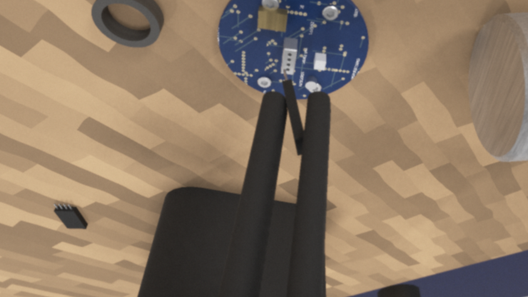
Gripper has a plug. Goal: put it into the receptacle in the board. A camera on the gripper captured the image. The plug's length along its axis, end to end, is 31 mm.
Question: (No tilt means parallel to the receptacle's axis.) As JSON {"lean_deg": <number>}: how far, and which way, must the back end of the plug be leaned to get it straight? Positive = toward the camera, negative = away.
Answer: {"lean_deg": 5}
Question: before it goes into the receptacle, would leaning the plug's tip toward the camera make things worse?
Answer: yes
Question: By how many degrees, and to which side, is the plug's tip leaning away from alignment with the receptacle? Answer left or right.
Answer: 12 degrees, left
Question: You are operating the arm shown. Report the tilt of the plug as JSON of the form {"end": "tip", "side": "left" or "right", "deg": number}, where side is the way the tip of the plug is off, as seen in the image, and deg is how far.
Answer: {"end": "tip", "side": "left", "deg": 12}
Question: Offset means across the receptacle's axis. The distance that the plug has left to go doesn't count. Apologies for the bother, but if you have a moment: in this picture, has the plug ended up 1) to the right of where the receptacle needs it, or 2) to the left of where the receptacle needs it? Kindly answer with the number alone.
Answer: 2
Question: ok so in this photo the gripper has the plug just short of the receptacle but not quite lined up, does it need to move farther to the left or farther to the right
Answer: farther to the right
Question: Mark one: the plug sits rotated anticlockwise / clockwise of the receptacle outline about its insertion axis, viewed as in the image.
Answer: anticlockwise
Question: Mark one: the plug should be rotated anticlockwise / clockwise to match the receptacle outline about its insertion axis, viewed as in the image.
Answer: clockwise
